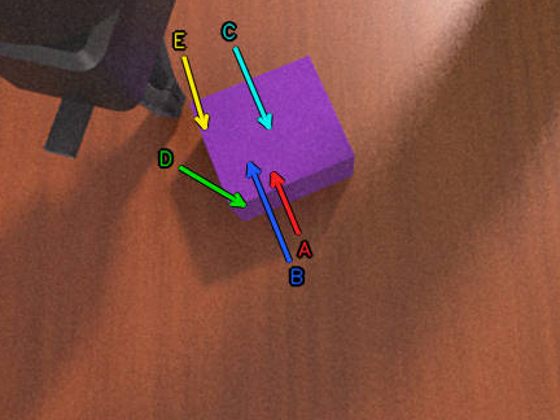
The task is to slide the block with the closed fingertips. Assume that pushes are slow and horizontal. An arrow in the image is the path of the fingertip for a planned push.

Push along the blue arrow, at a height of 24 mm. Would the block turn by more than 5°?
Yes
